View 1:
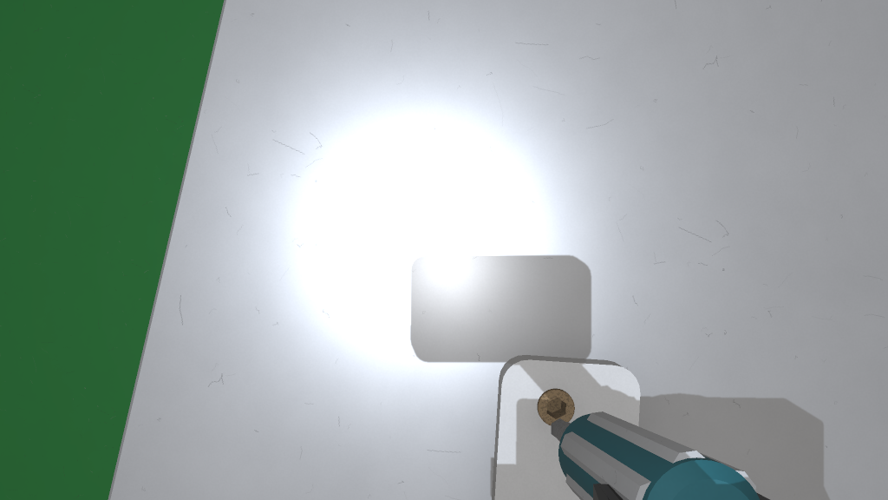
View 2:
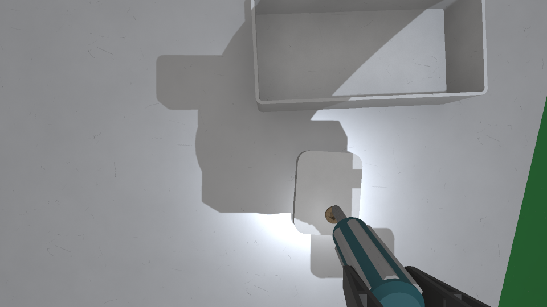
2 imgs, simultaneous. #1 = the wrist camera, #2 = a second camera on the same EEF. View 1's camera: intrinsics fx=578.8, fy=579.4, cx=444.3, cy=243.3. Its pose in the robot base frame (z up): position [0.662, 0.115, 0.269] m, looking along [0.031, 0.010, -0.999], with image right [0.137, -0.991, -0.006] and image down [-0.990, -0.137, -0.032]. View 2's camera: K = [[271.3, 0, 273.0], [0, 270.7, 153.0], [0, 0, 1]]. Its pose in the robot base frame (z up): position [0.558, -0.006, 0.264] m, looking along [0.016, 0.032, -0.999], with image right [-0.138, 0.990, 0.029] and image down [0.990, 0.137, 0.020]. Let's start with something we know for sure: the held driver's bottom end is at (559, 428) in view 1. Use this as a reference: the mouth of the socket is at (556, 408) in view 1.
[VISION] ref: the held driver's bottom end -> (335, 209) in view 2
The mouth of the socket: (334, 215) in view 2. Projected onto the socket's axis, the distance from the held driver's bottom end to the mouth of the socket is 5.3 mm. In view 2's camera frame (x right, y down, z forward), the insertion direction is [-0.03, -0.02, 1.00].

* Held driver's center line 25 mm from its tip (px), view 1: (576, 439)
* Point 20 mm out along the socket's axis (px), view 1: (566, 421)
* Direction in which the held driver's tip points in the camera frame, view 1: [-0.04, 0.16, 0.99]
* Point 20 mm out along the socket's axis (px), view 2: (340, 221)
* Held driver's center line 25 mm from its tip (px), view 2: (342, 220)
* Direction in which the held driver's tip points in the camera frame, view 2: [0.02, -0.14, 0.99]
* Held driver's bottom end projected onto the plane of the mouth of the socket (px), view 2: (334, 207)
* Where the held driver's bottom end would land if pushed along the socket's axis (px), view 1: (557, 424)

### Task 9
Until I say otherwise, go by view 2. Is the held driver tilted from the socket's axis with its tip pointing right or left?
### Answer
Right

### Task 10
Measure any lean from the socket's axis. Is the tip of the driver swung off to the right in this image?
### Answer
Yes.

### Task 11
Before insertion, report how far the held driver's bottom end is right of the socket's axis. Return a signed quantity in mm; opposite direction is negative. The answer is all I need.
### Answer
-0.2

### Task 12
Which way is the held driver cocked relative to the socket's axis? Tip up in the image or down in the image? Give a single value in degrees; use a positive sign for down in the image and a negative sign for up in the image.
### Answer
-7.2

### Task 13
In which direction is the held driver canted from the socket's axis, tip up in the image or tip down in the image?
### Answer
Up

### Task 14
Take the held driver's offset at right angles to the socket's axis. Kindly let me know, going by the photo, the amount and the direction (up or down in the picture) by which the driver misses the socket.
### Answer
Up, 6.8 mm

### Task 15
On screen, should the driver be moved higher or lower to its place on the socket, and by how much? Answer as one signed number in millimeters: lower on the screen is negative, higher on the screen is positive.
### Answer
-6.8 mm

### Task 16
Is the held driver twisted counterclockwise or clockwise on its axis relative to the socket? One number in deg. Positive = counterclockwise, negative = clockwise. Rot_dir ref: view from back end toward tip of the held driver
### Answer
2.9
